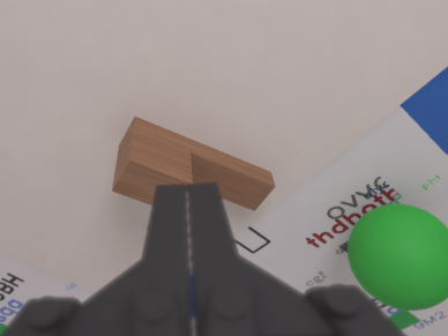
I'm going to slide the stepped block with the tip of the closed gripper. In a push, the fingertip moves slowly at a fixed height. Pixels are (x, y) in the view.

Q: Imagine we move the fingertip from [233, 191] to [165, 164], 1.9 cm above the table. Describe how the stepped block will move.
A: It slides along with almost no turn.
